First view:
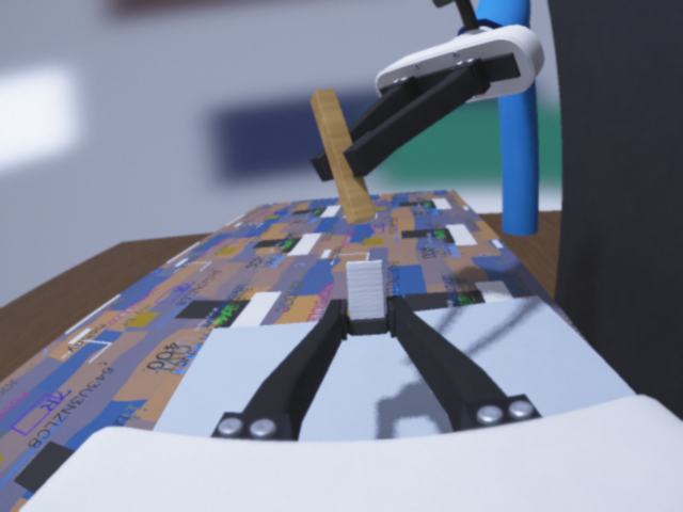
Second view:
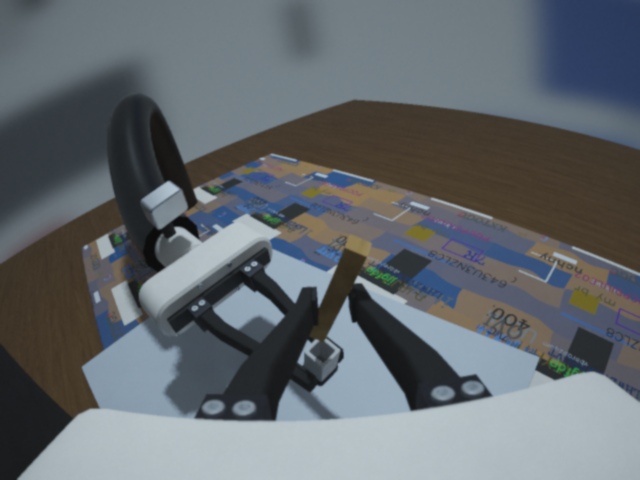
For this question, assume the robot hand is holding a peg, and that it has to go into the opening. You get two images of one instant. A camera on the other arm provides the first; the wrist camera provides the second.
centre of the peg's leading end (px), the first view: (361, 220)
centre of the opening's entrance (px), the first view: (364, 261)
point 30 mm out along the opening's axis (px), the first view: (360, 202)
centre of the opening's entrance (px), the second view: (322, 350)
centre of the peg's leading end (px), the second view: (318, 332)
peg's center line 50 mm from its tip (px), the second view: (343, 278)
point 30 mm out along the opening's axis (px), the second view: (325, 329)
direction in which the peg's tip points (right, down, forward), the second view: [-0.26, 0.74, 0.63]
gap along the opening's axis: 20.3 mm
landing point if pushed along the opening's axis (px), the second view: (316, 346)
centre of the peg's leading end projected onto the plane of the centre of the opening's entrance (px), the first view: (364, 261)

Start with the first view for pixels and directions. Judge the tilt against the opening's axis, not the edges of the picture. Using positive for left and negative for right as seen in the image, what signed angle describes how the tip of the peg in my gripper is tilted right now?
-13°

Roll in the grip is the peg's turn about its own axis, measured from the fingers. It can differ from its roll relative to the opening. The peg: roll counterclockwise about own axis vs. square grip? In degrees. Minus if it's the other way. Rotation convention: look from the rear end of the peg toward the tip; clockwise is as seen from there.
-20

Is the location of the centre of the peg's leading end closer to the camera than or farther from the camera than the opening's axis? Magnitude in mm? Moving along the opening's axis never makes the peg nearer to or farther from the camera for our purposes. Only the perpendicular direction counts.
closer, 5.0 mm

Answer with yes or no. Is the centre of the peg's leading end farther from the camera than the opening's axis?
no

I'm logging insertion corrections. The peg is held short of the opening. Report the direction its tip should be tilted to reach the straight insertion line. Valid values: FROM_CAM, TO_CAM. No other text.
FROM_CAM

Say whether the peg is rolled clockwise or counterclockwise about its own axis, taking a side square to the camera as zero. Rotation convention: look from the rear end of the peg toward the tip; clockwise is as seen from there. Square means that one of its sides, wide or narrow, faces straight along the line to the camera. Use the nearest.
counterclockwise

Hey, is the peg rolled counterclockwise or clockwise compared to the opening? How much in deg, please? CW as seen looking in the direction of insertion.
counterclockwise, 23°

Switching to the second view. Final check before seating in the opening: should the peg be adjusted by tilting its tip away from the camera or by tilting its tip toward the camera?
It should be adjusted by tilting its tip 8° away from the camera.

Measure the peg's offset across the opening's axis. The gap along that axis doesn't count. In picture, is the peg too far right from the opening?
No

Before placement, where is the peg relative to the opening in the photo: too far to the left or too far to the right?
It's too far to the left.
